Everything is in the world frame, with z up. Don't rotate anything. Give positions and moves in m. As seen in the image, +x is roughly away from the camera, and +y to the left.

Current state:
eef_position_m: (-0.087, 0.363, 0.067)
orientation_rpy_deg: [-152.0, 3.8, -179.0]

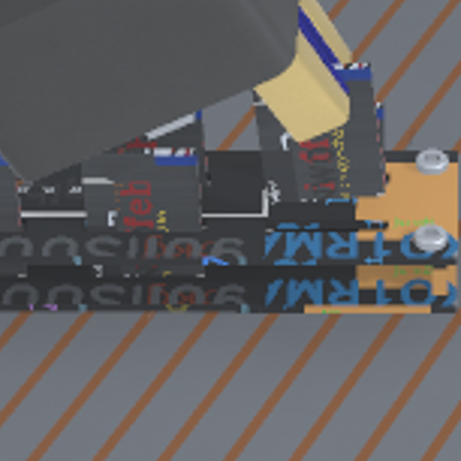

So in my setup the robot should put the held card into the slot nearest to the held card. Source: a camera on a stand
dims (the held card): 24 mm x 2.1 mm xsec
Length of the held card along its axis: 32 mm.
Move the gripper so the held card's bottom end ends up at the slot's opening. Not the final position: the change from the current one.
(0.006, 0.001, -0.012)
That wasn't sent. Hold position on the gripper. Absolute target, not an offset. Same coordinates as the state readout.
(-0.087, 0.363, 0.067)
